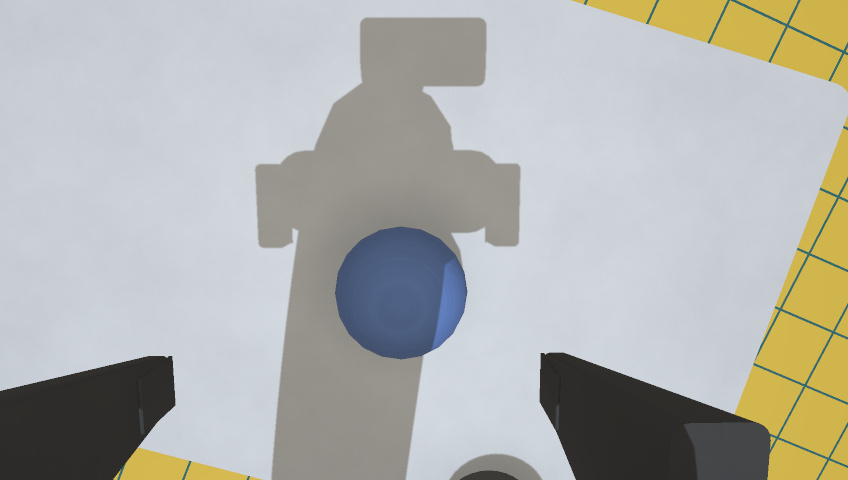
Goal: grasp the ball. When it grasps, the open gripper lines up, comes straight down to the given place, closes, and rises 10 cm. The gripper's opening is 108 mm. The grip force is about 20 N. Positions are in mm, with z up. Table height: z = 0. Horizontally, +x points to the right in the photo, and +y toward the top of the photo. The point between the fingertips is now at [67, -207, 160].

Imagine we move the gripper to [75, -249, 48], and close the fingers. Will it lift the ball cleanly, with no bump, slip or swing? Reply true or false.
false

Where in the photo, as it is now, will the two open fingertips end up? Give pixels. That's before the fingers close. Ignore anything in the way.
[297, 370] and [499, 368]
